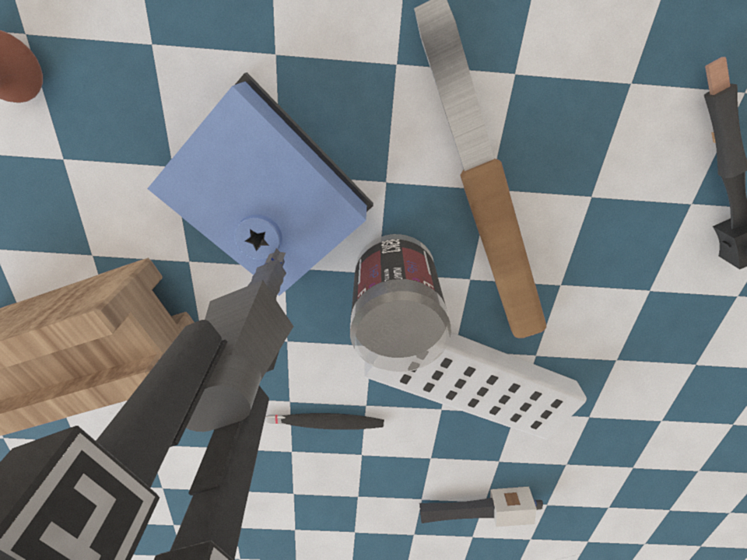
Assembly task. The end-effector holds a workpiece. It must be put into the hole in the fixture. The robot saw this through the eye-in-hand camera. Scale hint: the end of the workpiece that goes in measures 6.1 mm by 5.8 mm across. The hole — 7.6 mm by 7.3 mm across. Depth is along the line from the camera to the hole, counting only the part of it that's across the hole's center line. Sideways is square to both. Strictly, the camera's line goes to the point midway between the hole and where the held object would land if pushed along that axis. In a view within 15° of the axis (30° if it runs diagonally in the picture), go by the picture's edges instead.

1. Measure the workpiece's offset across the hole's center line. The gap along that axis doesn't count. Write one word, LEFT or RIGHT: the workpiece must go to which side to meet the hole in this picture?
LEFT

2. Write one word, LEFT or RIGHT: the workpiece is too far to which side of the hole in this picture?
RIGHT

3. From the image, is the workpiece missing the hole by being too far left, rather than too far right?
No

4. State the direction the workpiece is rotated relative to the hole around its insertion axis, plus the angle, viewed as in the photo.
clockwise, 19°

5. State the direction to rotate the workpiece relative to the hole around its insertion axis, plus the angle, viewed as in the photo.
counterclockwise, 19°

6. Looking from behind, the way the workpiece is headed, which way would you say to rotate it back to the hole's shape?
Counterclockwise.

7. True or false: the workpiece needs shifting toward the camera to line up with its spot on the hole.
True

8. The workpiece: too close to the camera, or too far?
Too far
